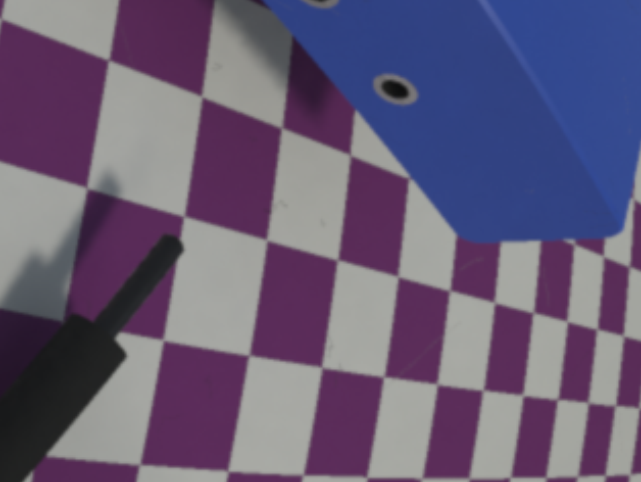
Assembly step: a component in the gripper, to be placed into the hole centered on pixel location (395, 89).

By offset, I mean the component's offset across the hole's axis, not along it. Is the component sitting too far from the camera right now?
Yes
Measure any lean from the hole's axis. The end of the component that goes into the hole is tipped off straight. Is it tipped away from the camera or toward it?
toward
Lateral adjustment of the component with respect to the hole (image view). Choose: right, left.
Right
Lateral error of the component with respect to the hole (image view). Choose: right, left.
Left
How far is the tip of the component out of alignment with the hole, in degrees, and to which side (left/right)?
10 degrees, right
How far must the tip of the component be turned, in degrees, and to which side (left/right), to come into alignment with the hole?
10 degrees, left
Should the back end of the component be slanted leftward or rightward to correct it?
It should be slanted rightward.
